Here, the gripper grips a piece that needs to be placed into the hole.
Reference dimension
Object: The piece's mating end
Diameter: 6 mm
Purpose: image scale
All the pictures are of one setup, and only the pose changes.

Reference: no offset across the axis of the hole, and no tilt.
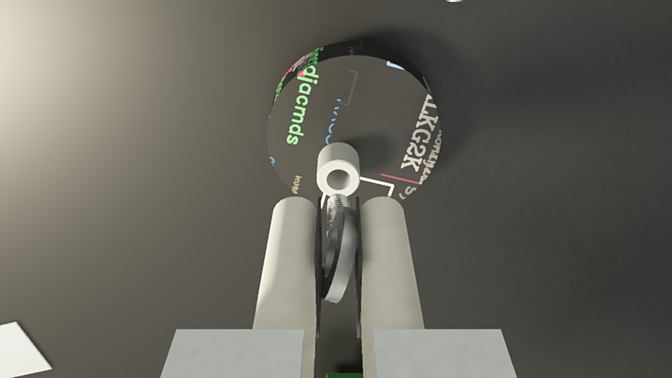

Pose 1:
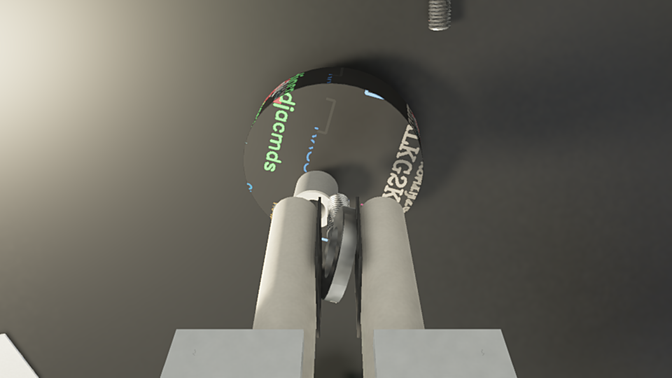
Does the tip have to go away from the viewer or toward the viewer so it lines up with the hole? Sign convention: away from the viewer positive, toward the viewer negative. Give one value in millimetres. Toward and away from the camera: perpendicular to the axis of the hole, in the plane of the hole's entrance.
5.7
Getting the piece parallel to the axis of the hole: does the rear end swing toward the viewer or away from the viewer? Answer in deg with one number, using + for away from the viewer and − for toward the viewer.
0

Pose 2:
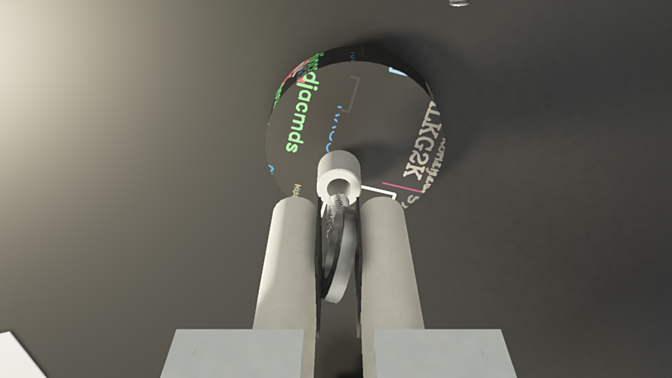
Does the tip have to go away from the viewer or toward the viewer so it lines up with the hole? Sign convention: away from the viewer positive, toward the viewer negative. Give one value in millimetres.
-0.1
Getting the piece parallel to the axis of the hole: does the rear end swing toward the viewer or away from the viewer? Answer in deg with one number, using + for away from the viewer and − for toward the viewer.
0
